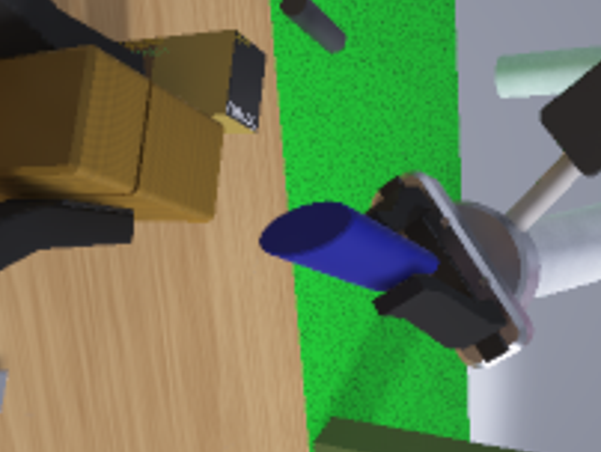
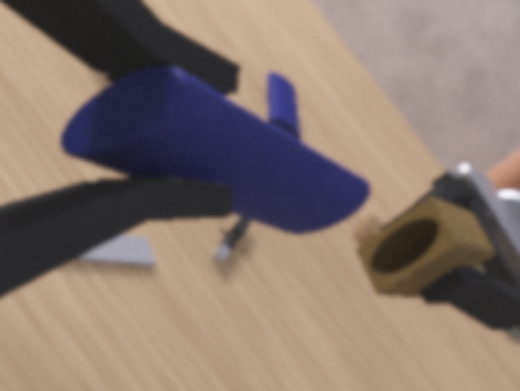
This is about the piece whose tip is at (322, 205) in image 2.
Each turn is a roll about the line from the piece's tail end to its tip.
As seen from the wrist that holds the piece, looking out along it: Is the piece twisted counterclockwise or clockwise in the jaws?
counterclockwise

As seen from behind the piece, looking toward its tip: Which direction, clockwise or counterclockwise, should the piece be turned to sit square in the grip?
clockwise

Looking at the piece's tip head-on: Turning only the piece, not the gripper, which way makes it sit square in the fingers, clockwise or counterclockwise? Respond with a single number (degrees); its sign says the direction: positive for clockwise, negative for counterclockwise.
-18.5

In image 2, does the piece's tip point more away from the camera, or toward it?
away

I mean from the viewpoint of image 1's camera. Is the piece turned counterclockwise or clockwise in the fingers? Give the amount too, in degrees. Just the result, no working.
18.5° clockwise
